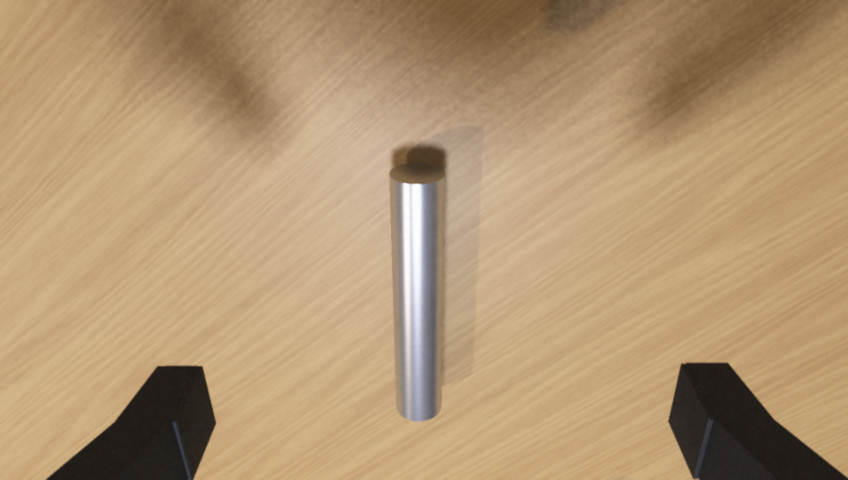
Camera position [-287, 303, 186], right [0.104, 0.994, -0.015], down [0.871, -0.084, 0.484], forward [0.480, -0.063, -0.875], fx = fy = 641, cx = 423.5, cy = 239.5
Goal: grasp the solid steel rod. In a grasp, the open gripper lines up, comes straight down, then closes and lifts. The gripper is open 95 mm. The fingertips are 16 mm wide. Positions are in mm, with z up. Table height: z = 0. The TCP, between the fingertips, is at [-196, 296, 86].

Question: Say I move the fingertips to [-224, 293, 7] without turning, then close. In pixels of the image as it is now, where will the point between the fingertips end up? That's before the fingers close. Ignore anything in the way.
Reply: [421, 133]

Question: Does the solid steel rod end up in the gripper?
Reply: No
